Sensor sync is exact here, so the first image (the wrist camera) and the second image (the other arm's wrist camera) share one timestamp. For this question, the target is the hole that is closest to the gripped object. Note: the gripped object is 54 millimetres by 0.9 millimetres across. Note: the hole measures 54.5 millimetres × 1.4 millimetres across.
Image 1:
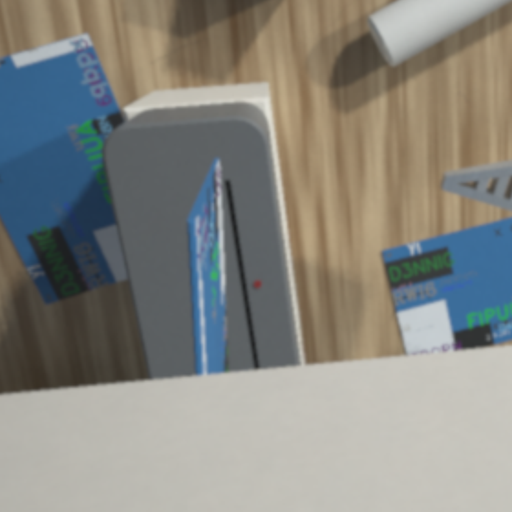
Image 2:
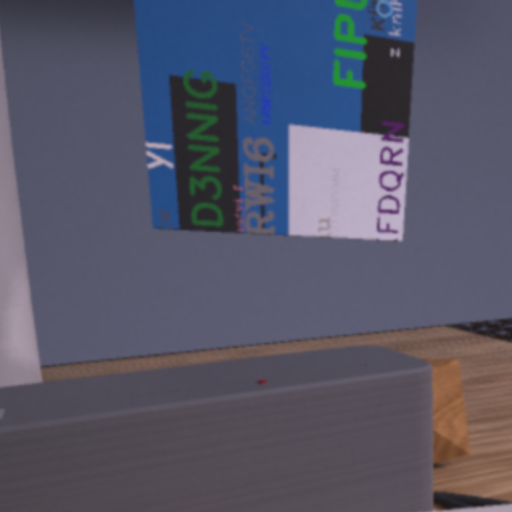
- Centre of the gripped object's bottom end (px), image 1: [222, 284]
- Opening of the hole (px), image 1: [243, 285]
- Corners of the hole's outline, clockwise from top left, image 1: [224, 184], [230, 183], [261, 377], [255, 378]
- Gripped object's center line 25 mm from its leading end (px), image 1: [219, 315]
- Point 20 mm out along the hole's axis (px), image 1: [241, 311]
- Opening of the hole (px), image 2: [258, 379]
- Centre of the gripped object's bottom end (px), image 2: [285, 235]
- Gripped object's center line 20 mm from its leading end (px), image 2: [285, 130]
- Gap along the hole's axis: 29.9 mm
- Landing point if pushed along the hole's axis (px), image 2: [298, 372]
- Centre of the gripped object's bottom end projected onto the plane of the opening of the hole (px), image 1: [229, 248]
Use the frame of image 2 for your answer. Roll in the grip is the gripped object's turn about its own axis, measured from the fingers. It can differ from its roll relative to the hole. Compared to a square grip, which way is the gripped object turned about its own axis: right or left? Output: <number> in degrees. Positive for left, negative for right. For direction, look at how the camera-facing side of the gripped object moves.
+6
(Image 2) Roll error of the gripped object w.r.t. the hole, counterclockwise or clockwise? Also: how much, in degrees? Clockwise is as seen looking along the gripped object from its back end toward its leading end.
6° clockwise
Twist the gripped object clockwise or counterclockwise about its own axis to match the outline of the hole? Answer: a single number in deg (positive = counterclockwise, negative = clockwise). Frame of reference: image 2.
+6
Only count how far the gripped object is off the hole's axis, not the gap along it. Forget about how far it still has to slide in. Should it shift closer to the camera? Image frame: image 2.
Yes
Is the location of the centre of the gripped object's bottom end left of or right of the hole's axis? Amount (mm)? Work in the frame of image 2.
9.2 mm right
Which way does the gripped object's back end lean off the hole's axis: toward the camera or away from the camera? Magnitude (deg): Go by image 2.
1° toward
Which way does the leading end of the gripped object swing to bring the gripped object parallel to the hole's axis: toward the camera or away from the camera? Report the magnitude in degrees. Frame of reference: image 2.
1° toward
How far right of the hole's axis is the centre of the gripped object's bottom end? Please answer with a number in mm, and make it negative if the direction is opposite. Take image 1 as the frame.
-4.8
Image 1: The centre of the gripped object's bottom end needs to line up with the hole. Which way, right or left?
Right
